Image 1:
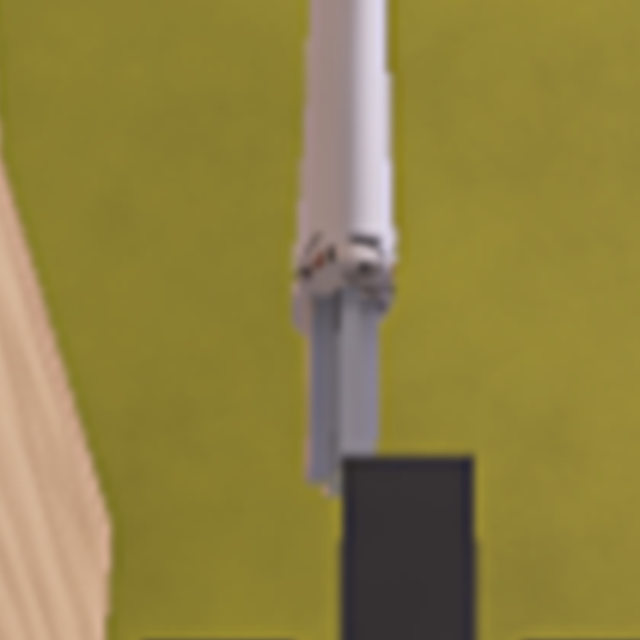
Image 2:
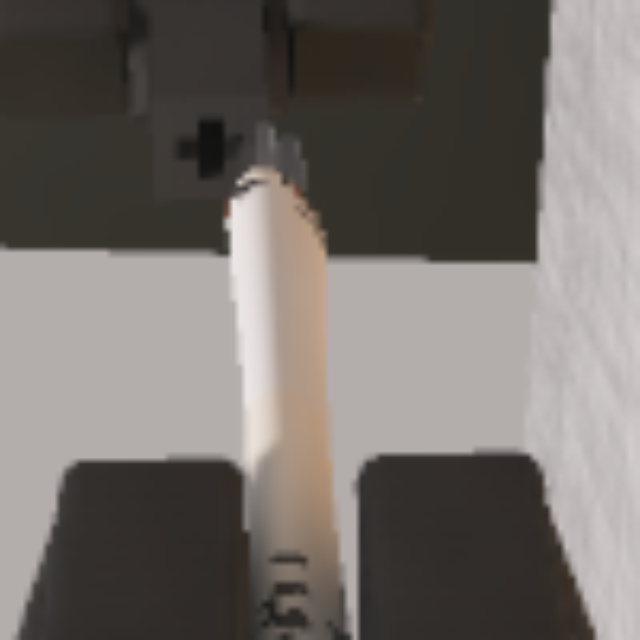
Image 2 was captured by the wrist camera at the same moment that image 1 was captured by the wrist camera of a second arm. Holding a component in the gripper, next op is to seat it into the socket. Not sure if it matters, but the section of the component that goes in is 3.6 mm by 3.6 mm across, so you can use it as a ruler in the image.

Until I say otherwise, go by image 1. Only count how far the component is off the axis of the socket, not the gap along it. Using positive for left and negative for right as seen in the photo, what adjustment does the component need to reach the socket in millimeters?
-3.5 mm
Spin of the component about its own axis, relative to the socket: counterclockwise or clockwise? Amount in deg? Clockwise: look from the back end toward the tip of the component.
Hard to tell from this view: probably between 9° counterclockwise and 38° counterclockwise. I'd look again from closer, or from another side.
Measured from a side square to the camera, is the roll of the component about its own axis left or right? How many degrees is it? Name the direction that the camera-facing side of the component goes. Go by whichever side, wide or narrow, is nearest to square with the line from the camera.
Unclear from this view: probably between 19° left and 23° right. I'd look again from closer, or from another side.
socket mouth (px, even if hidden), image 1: [408, 485]
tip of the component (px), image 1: [340, 482]
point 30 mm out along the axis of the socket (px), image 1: [408, 9]
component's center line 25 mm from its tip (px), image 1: [346, 79]
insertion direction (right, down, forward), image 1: [0.00, 0.80, -0.60]
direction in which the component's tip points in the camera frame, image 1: [0.00, 0.80, -0.60]
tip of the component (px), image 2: [270, 146]
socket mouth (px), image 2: [210, 148]
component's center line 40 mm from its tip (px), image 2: [296, 561]
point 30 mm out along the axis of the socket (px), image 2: [219, 442]
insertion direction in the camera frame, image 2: [-0.04, -0.38, 0.92]
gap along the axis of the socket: 0.2 mm
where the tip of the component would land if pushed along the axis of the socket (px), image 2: [270, 144]
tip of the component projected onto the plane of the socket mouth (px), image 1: [340, 484]
